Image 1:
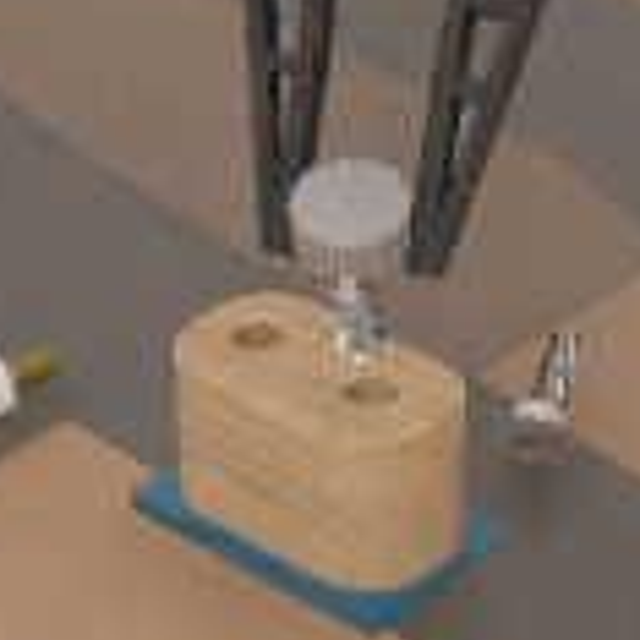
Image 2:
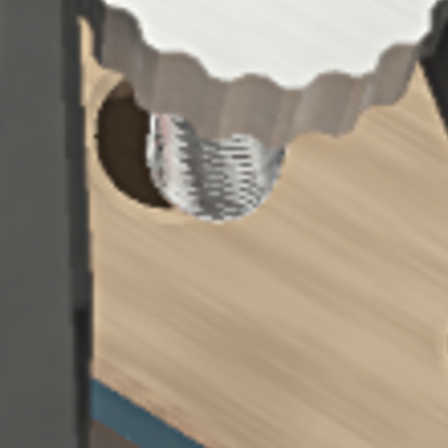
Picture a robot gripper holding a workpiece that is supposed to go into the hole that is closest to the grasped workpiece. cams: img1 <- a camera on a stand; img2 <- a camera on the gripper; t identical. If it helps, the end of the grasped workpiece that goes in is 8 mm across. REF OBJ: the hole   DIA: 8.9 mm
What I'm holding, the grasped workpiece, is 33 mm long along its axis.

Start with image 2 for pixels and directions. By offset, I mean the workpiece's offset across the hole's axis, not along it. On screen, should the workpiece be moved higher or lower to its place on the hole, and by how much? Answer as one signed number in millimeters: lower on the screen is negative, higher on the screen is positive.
+2 mm

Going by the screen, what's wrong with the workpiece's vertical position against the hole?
It's low

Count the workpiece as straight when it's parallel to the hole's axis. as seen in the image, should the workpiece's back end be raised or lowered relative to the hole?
it should be lowered.

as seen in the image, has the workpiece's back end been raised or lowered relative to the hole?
it's been raised.

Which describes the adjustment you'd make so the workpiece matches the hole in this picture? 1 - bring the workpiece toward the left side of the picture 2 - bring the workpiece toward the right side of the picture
1

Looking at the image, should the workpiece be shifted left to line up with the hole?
Yes
